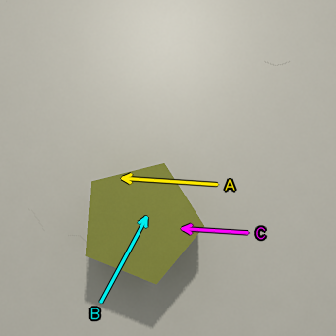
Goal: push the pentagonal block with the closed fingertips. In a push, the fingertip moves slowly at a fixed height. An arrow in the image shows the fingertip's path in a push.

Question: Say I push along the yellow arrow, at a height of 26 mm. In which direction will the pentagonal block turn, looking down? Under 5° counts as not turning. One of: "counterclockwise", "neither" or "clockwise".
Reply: counterclockwise
